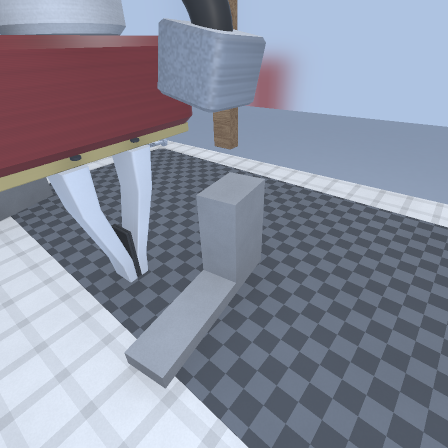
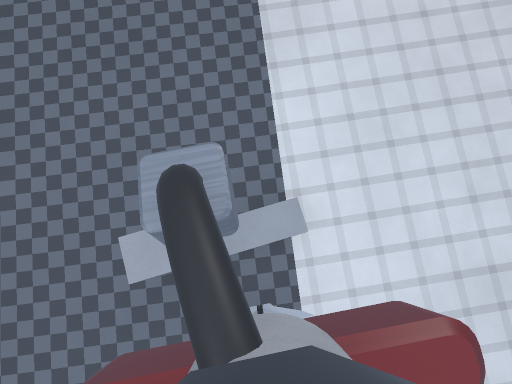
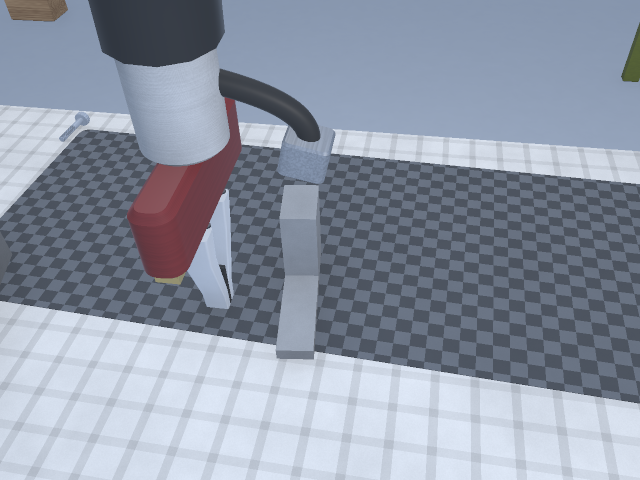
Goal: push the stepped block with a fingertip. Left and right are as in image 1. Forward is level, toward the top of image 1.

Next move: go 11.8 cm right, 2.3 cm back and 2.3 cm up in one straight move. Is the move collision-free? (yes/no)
no
